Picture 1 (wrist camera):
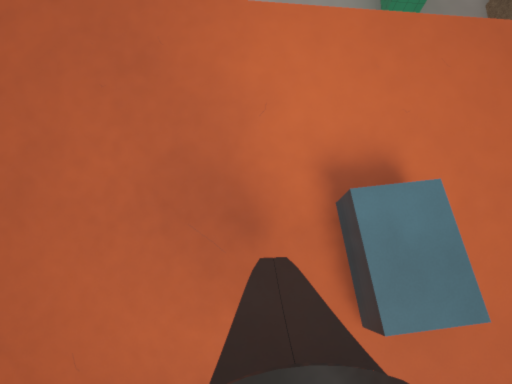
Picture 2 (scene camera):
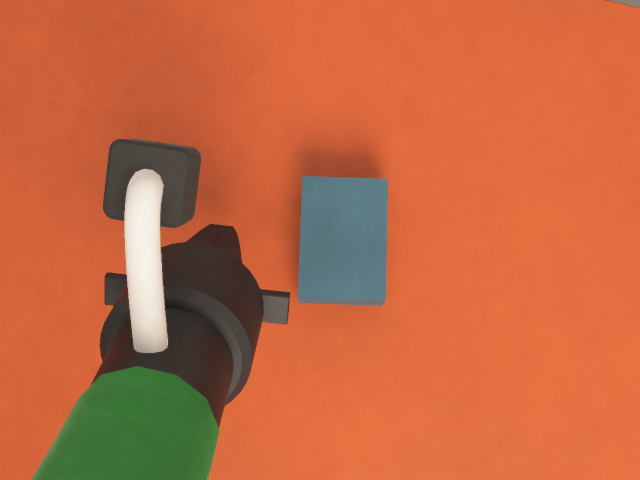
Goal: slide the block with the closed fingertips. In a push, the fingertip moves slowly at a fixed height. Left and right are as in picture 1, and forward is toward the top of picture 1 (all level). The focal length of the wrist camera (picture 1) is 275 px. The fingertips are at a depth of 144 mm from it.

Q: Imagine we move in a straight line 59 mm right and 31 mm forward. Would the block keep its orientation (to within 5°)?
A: No.

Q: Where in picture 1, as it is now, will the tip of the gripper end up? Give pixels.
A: (378, 211)

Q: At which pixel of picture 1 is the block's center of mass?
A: (401, 253)

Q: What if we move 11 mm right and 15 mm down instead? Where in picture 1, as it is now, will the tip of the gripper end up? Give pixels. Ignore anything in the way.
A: (290, 270)
